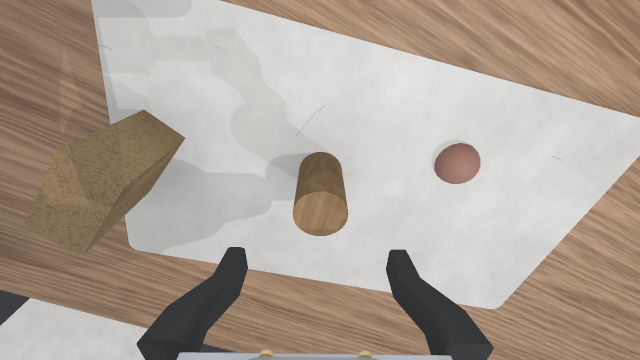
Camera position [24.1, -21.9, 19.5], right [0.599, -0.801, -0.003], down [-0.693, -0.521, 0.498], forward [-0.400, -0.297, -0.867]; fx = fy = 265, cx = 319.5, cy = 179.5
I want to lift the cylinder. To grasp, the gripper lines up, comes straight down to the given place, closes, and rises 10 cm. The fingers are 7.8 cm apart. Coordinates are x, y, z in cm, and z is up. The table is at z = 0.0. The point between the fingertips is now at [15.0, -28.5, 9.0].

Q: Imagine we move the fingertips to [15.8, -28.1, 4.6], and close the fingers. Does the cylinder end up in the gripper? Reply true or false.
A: true

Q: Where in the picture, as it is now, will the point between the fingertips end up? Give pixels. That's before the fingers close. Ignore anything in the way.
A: [320, 203]

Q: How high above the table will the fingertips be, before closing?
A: 4.6 cm

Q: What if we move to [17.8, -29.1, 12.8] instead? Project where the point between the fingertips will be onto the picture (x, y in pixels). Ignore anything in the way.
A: [370, 302]

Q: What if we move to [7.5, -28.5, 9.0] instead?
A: [250, 324]

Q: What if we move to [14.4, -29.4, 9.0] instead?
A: [322, 273]

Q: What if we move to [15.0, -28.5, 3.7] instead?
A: [318, 205]

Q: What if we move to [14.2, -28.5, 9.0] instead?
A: [308, 267]

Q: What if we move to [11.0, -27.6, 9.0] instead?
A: [264, 291]

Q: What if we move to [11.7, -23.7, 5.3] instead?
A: [231, 216]
